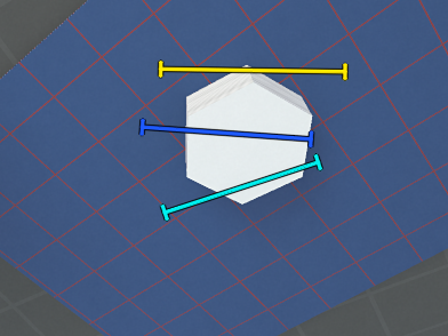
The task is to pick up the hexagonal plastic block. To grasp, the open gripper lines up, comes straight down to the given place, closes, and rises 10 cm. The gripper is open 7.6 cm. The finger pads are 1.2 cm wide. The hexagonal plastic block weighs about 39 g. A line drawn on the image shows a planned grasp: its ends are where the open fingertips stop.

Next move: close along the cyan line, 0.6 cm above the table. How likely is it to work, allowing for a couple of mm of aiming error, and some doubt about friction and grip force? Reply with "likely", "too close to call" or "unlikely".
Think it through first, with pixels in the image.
Open fingertips: (164, 212) and (318, 162)
Way in: clear.
The fingers overlap it by 1.3 cm from their tips.
They only catch its edge, so the first finger pushes it aside.
Answer: unlikely
